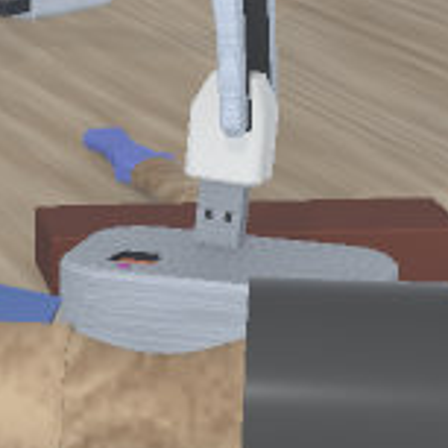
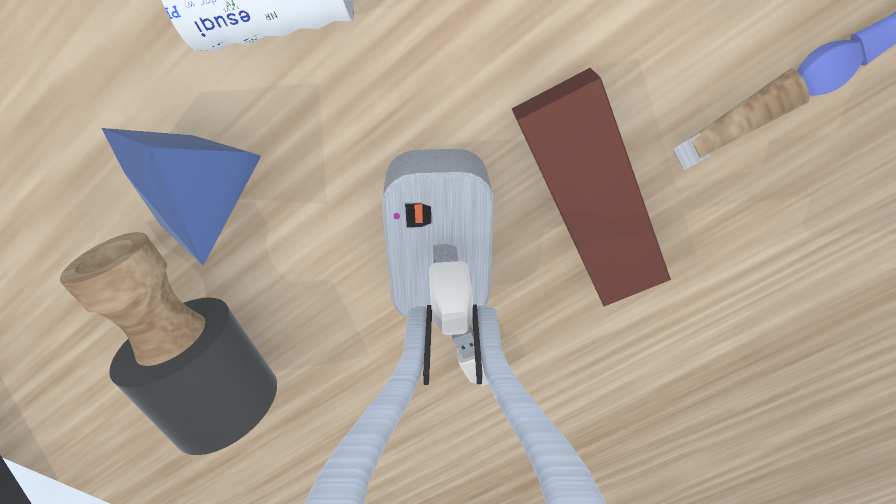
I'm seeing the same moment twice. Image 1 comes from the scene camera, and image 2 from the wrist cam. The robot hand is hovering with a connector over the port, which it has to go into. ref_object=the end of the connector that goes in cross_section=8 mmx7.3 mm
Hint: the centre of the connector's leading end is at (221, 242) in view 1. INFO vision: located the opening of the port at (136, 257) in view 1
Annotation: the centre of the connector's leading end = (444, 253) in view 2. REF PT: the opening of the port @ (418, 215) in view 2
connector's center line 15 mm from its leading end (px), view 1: (229, 160)
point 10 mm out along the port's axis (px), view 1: (137, 202)
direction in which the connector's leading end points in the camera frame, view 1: [-0.07, 0.97, 0.25]
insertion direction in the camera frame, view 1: [0.00, 0.96, 0.27]
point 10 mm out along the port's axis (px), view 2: (418, 232)
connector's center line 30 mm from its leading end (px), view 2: (454, 322)
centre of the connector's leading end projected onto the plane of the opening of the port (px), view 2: (444, 250)
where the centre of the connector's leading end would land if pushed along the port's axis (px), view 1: (220, 254)

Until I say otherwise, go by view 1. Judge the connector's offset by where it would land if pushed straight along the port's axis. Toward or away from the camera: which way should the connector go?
Toward the camera

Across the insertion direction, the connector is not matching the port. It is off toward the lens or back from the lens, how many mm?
Back from the lens, 4 mm.

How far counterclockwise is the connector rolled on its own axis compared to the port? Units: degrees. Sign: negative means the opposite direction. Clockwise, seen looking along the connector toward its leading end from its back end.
0

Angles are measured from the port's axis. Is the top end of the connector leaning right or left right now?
Right

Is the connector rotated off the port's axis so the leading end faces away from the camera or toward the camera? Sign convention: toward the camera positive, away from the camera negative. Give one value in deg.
2

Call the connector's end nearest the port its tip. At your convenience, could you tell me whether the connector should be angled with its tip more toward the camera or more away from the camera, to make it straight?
Away

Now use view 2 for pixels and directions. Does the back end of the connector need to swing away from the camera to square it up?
No

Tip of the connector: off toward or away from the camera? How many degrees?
Toward, 4°

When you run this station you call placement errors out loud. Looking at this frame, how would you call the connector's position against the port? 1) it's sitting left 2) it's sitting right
2

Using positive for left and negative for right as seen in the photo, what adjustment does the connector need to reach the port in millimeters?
+8 mm
